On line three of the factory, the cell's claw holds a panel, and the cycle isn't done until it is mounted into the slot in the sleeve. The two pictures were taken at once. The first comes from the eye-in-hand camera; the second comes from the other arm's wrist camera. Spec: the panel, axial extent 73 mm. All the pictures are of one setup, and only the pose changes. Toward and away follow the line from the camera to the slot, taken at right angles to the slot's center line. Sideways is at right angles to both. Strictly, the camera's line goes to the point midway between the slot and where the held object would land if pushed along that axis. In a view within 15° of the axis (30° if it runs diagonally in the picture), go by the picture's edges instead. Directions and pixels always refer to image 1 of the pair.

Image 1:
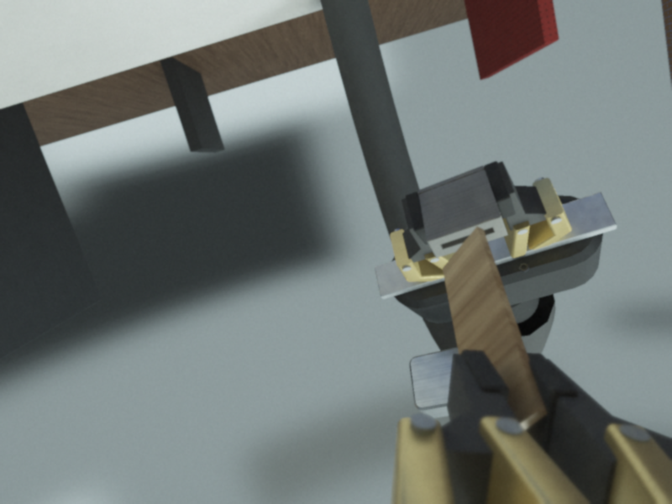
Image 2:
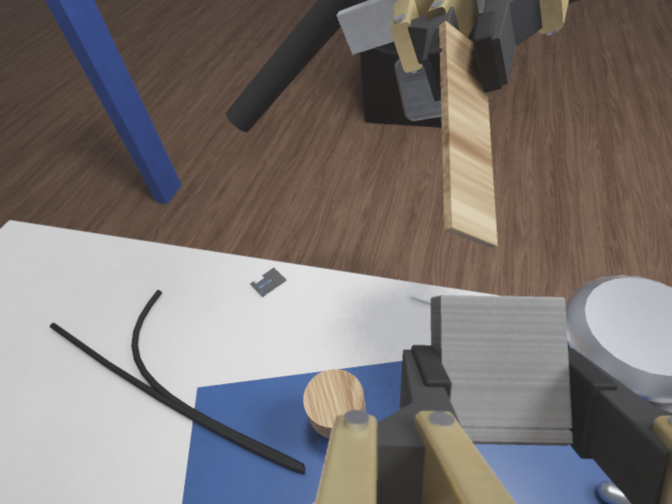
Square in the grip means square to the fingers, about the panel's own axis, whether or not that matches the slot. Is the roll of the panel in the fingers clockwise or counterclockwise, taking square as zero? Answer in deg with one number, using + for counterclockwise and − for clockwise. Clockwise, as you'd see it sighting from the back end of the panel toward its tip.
-24
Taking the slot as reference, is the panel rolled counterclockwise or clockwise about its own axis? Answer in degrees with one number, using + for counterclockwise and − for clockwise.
36
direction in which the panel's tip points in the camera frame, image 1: [0.07, -0.59, 0.81]
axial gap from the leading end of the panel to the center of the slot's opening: 17.5 mm

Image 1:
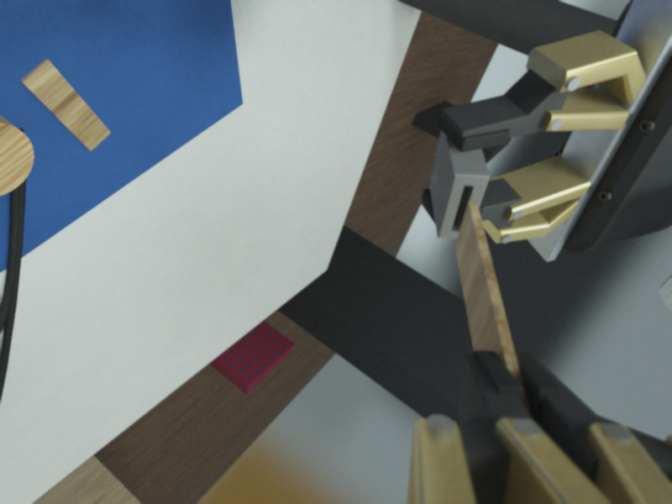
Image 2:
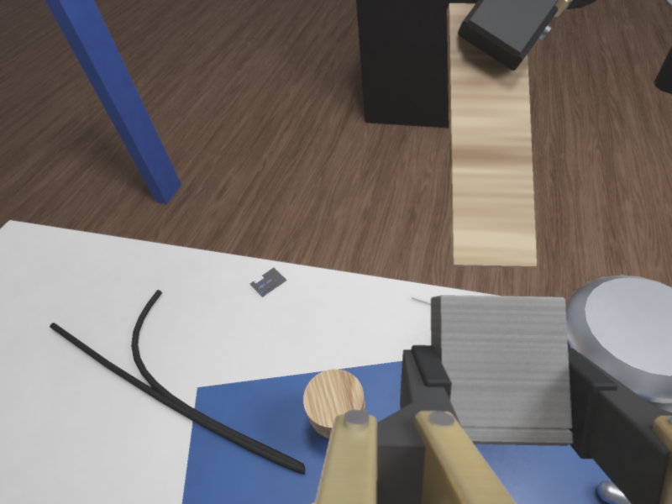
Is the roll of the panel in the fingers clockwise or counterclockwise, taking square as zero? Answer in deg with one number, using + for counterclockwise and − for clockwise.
0
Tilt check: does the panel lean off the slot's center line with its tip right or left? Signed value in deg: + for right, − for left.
0
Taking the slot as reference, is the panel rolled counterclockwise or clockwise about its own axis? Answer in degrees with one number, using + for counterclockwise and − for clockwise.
0
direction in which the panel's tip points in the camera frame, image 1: [0.05, -0.73, 0.68]
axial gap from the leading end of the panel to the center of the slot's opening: 7.7 mm

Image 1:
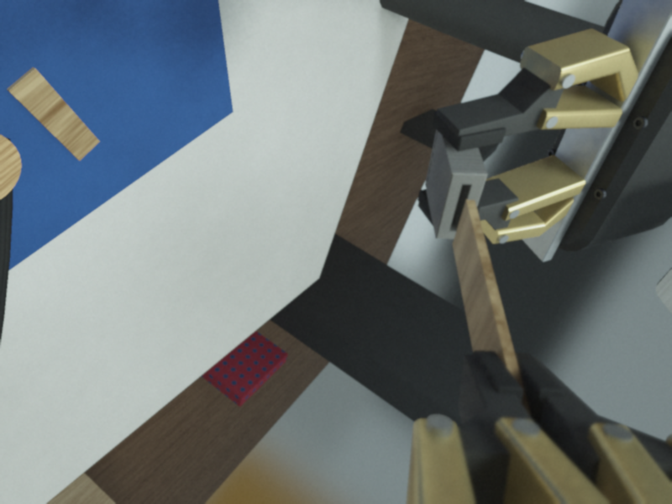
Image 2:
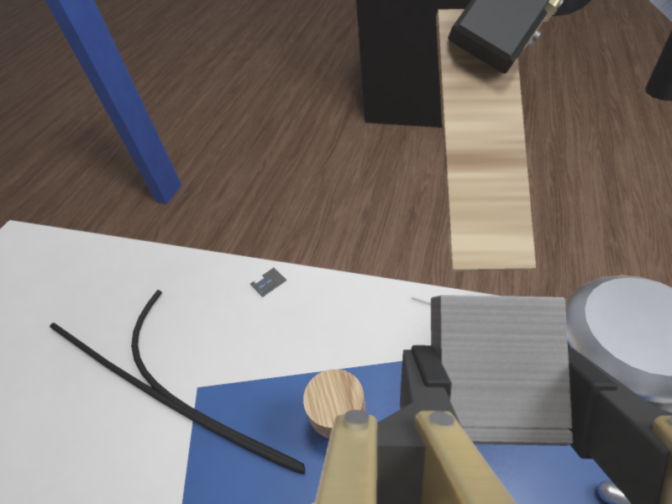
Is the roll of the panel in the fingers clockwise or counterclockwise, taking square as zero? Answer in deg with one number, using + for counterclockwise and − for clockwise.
0
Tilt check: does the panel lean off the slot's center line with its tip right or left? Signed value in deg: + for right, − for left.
1
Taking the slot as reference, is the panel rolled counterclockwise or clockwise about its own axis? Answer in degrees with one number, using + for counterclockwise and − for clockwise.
0
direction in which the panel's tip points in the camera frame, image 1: [0.03, -0.74, 0.67]
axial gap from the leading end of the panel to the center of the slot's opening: 6.9 mm

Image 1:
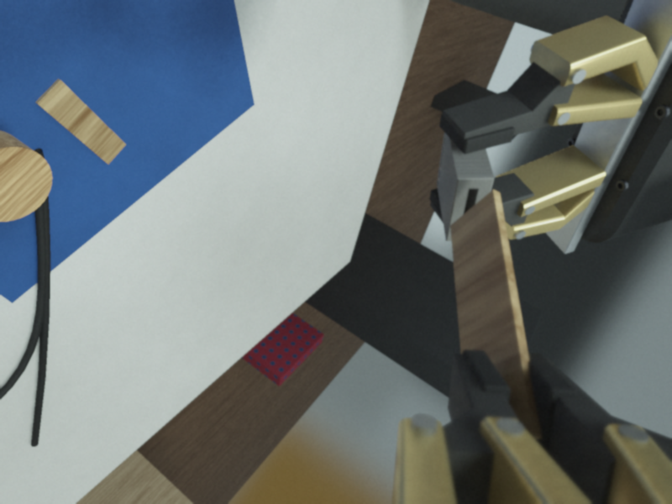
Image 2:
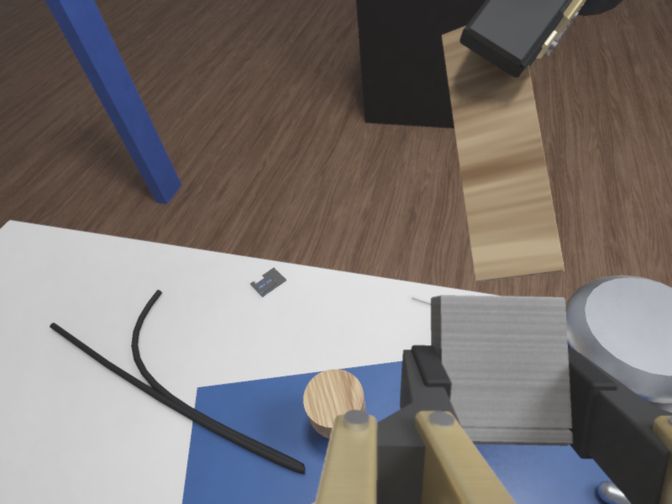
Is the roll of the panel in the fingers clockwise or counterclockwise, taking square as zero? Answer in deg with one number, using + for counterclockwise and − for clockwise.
-25
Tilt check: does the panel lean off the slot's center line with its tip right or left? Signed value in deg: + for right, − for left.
4
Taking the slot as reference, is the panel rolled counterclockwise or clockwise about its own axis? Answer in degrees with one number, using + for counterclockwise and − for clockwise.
-30
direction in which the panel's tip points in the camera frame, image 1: [0.08, -0.82, 0.57]
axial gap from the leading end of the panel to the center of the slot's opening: 5.3 mm
